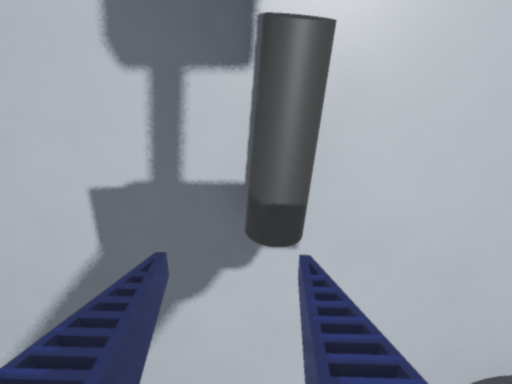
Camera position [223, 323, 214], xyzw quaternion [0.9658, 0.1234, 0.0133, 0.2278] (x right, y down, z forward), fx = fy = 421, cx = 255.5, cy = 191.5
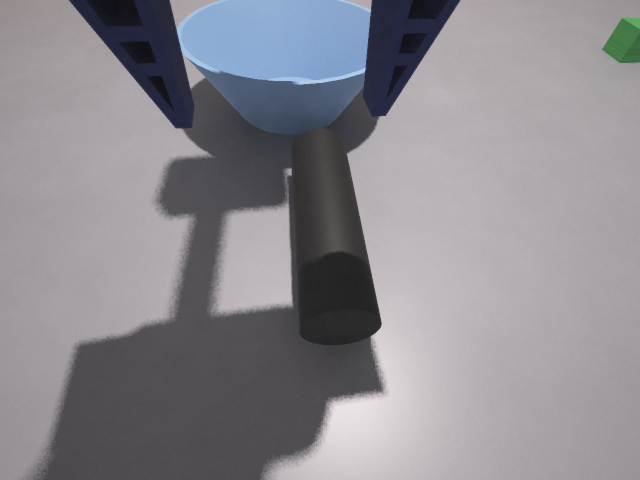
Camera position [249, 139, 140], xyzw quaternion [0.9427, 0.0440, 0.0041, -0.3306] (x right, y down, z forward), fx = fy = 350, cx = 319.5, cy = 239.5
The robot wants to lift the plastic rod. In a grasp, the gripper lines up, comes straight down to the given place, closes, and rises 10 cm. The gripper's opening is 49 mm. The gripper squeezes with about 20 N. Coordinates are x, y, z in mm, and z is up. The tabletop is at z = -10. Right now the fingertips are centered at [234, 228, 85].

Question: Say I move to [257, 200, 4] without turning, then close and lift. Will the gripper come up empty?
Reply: No.
